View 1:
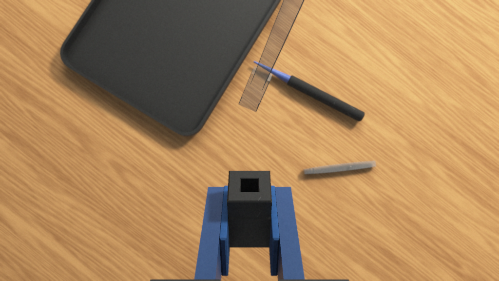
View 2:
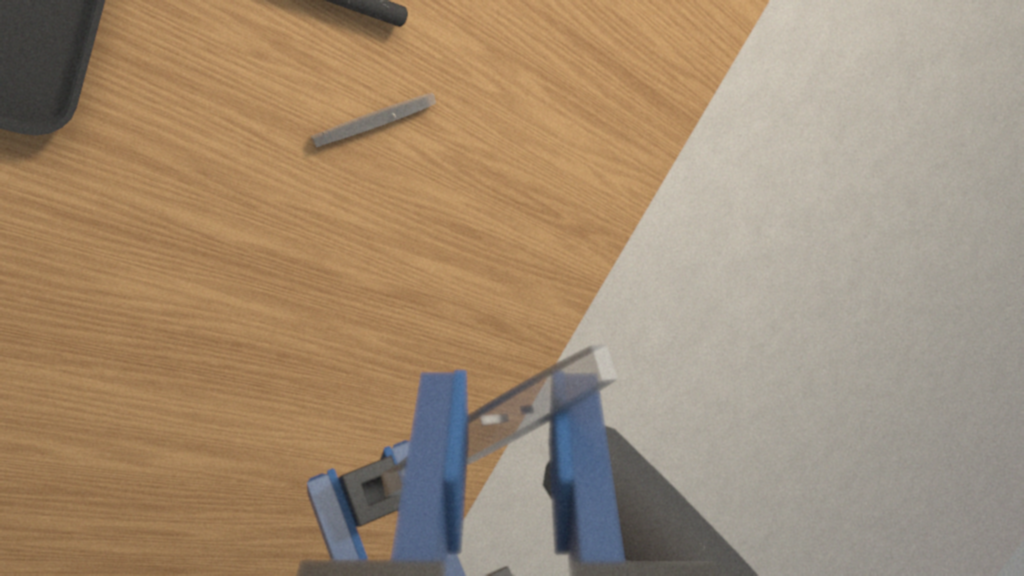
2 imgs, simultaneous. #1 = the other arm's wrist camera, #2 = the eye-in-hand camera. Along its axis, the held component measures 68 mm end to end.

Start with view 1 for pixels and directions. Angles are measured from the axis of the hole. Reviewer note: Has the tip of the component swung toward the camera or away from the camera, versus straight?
The tip has swung 4° toward the camera.
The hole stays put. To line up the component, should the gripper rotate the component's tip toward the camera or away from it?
Rotate the tip 4° away from the camera.
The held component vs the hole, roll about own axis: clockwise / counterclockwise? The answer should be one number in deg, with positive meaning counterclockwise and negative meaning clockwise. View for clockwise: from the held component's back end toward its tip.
-12
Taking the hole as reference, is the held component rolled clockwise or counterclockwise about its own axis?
Clockwise
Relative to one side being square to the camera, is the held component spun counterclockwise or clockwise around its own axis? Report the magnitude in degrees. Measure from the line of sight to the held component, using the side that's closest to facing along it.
1 deg counterclockwise
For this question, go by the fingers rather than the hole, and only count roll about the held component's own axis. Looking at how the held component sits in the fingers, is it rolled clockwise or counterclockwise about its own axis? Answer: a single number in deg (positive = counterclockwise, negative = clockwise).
18
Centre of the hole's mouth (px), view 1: x=249, y=184
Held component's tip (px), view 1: x=248, y=104
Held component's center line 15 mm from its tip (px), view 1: x=271, y=50
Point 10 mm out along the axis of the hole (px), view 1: x=249, y=160
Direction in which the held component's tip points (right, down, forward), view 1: [-0.35, 0.76, 0.55]
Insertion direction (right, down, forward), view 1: [0.00, 0.77, 0.64]
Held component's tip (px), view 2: x=393, y=483
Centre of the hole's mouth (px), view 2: x=376, y=490
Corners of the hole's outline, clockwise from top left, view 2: x=361, y=484, x=382, y=475, x=390, y=496, x=369, y=505
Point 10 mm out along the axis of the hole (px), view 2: x=381, y=488
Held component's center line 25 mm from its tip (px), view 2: x=453, y=449
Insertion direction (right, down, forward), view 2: [-0.29, 0.29, 0.91]
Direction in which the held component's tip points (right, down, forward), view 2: [-0.55, 0.44, 0.71]
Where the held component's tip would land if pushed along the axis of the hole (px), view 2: x=375, y=490
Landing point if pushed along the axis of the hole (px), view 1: x=248, y=184
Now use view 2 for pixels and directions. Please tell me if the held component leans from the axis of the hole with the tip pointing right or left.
Left
